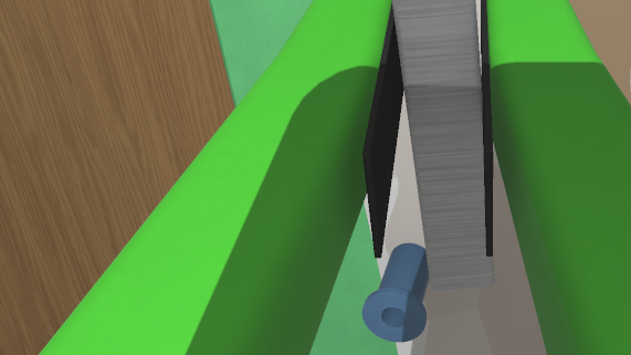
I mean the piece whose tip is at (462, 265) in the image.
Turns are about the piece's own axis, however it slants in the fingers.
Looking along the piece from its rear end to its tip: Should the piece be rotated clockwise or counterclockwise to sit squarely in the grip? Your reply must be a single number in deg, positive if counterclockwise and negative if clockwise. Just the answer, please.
-2
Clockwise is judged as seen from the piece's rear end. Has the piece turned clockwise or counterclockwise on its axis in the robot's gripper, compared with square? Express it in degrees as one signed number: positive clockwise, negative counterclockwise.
-2
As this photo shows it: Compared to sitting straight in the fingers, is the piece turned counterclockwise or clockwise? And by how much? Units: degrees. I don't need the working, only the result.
counterclockwise, 2°
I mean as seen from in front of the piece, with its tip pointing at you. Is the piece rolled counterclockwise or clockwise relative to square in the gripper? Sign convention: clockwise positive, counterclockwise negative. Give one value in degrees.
2
